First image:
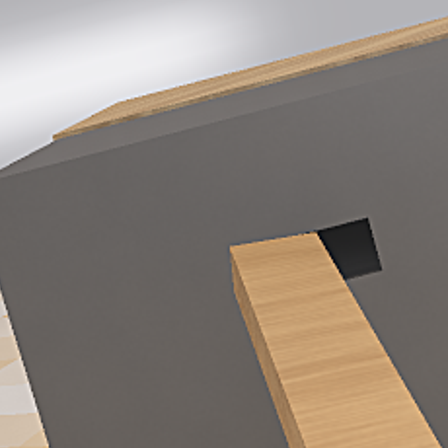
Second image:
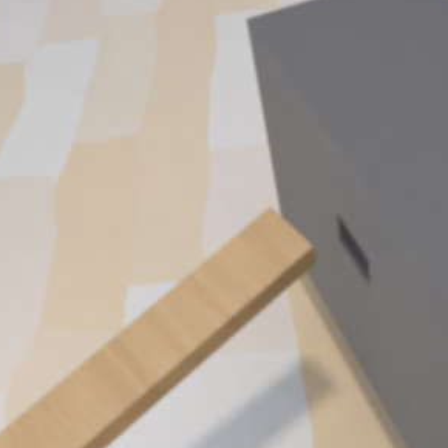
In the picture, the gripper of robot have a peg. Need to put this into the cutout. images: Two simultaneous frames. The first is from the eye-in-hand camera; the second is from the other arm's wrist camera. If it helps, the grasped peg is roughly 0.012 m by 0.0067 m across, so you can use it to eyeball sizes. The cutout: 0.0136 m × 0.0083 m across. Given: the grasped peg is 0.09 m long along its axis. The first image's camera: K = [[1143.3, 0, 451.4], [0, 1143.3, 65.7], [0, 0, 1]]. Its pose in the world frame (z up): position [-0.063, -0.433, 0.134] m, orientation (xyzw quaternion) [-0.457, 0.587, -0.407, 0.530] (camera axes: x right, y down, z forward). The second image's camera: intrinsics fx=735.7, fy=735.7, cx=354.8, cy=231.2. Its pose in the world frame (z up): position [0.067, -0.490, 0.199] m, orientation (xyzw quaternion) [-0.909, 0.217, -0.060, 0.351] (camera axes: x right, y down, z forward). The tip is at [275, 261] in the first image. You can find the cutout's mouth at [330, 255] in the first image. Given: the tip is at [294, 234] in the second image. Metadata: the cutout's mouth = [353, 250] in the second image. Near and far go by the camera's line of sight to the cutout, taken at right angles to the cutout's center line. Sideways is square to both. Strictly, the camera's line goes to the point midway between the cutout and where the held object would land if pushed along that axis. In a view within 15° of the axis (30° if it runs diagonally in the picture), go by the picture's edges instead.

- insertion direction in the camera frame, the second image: [0.90, -0.35, 0.26]
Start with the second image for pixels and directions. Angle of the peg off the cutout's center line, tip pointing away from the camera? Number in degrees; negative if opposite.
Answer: 0
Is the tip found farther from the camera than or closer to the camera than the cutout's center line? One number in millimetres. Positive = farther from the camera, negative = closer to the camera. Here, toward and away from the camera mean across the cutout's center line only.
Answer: 1.3
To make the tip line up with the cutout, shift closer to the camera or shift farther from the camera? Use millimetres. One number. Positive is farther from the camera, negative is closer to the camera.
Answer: -1.3
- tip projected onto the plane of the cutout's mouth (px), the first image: [283, 244]
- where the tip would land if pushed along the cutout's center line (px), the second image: [338, 217]
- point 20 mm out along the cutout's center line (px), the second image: [254, 290]
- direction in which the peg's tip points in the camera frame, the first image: [-0.32, -0.23, 0.92]
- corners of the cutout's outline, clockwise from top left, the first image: [277, 240], [367, 217], [382, 270], [293, 293]
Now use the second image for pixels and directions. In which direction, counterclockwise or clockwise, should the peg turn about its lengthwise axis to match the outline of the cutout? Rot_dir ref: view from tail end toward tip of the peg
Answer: counterclockwise
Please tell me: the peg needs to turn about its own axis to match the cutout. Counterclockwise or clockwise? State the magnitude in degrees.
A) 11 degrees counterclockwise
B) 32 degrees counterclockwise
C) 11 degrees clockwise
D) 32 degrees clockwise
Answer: A
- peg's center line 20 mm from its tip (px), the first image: [304, 324]
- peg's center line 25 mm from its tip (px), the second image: [189, 323]
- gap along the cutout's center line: 9.2 mm
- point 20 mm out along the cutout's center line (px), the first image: [317, 297]
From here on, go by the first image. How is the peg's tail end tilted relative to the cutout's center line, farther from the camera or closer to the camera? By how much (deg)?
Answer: 1 degree farther
